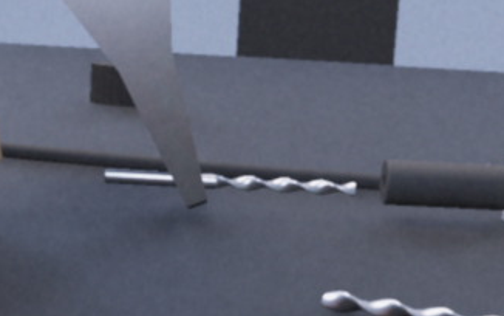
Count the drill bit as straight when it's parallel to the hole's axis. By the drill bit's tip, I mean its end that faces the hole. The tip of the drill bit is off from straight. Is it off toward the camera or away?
toward
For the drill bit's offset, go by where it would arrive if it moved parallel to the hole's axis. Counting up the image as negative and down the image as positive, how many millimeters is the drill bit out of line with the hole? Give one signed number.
+2 mm
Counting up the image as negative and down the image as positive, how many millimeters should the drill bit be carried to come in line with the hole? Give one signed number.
-2 mm
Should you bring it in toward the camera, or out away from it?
Out away from it
